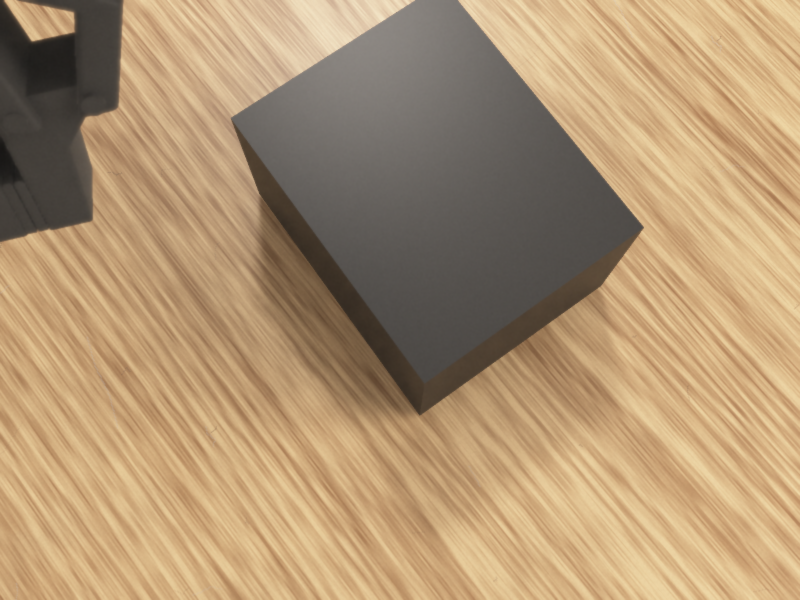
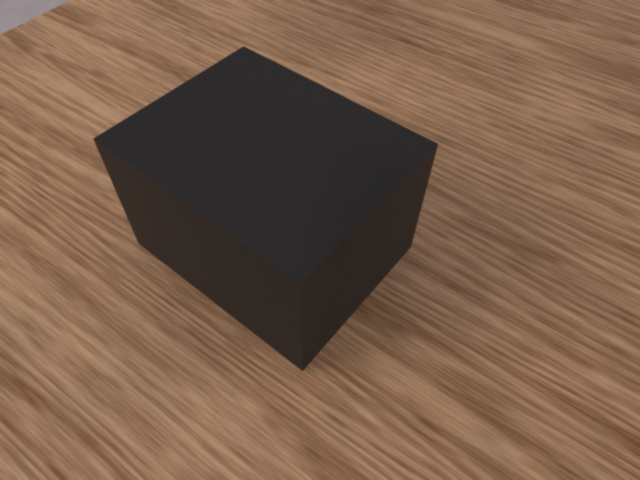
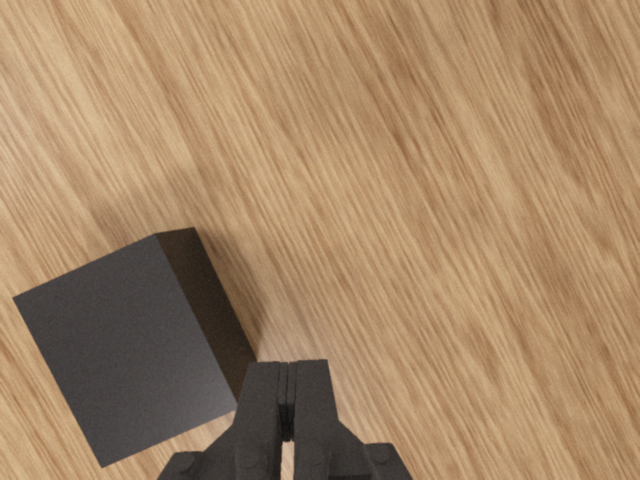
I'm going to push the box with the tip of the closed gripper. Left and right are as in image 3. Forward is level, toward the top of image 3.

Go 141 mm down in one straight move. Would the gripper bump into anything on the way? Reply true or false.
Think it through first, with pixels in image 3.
Path of the gripper's tip: (290, 381) to (304, 288)
Height above the table: 170 mm to 29 mm
Nothing is in the way.
Answer: false
